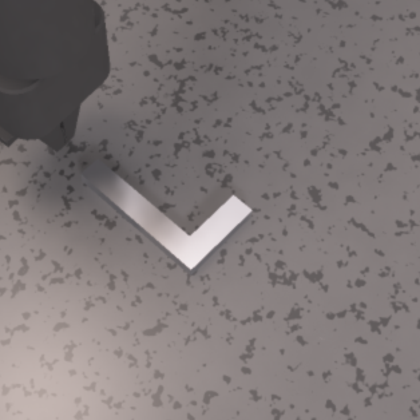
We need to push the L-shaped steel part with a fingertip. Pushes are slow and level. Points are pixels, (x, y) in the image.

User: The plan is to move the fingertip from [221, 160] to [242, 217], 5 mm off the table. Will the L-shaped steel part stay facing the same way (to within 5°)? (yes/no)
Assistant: no
